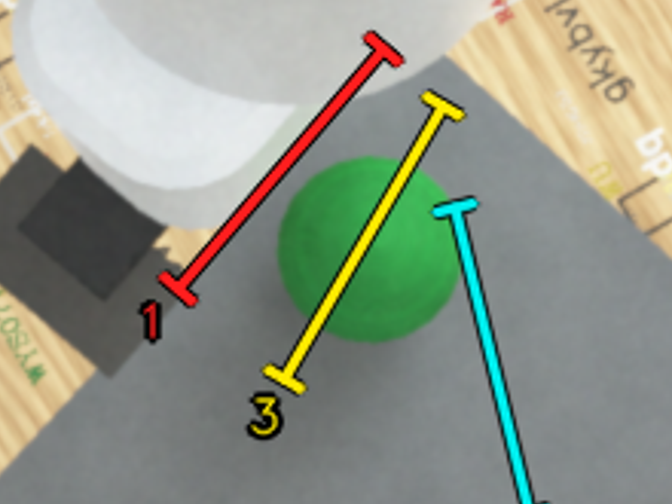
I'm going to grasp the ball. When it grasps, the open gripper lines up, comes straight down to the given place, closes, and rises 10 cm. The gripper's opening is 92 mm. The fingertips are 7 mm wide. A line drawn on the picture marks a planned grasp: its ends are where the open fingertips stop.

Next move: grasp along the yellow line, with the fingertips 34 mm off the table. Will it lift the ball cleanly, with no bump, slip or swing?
Yes
